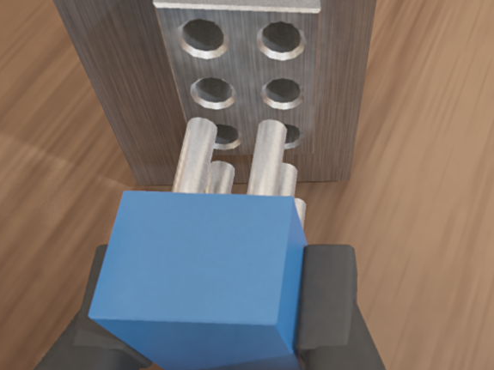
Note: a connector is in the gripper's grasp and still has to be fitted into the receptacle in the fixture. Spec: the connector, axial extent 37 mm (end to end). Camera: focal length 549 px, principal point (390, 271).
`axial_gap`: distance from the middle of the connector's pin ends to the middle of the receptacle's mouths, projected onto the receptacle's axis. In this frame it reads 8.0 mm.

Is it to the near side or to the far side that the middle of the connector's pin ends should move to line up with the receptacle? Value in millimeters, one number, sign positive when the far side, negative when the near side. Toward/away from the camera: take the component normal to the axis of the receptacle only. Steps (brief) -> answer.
Leading end at (253, 169), receptacle at (248, 94)
Gap along the axis ≈ 8.0 mm
Pushed straight in, it lands at (252, 135)
Its miss has a component of 41.2 px to the far side
Scale that way ≈ 3.6 px/mm
Offset = 41.2 / 3.6 = 11.4 mm
Answer: -11.4
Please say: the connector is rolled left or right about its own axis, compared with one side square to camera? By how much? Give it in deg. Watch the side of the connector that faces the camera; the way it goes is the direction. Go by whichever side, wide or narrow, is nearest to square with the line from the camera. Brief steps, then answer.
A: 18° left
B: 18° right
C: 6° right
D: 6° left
Across its leading end, its midline runs from (213, 168) to (293, 170)
Square to the camera, that would run from (211, 160) to (293, 177)
So it's rolled about 18° left
Answer: A
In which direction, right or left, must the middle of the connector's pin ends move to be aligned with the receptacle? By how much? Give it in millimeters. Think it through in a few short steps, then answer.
Leading end at (253, 169), receptacle at (248, 94)
Gap along the axis ≈ 8.0 mm
Pushed straight in, it lands at (252, 135)
Its miss has a component of 2.0 px right
Scale that way ≈ 5.52 px/mm
Offset = 2.0 / 5.52 = 0.4 mm
Answer: 0.4 mm left
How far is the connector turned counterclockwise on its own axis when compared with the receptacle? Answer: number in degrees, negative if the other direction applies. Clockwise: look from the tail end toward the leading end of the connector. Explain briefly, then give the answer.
Across its leading end, its midline runs from (213, 168) to (293, 170)
Matched to the receptacle, that would run from (212, 164) to (294, 174)
So it's rolled about 9° counterclockwise
Answer: 9
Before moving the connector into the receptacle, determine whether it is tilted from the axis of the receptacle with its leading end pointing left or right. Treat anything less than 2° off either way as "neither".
Right
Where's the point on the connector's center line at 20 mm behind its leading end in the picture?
(237, 263)
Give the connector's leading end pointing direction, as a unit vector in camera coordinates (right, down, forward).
[0.04, -0.91, 0.42]
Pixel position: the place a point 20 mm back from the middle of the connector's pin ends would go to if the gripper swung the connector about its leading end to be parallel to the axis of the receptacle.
(256, 263)
